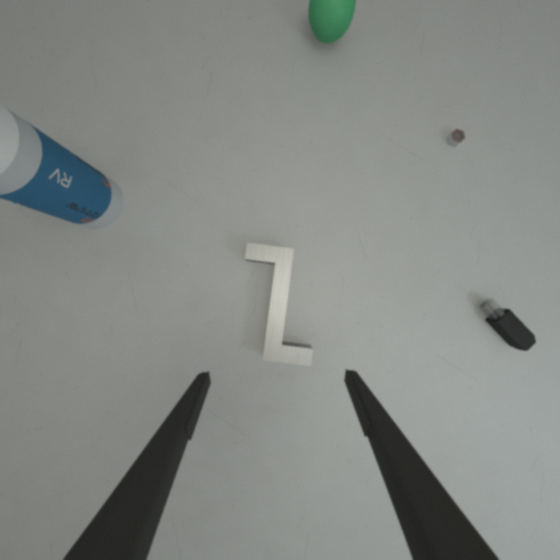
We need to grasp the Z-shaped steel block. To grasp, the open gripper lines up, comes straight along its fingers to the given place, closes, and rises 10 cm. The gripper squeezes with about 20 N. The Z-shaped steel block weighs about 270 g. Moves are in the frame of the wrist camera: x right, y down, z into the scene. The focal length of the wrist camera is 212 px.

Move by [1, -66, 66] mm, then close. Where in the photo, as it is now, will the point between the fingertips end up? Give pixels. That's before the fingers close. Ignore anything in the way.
[279, 259]

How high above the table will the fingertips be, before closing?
29 mm

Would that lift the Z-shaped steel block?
No.

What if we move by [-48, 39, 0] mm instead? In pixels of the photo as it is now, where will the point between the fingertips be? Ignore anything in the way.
[184, 451]

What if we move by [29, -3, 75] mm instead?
[311, 333]

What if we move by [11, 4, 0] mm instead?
[299, 383]

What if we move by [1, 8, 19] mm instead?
[280, 374]

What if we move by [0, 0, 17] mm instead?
[278, 363]

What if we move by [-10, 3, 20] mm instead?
[261, 366]

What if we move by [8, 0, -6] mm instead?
[294, 380]

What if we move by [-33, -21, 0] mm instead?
[214, 334]
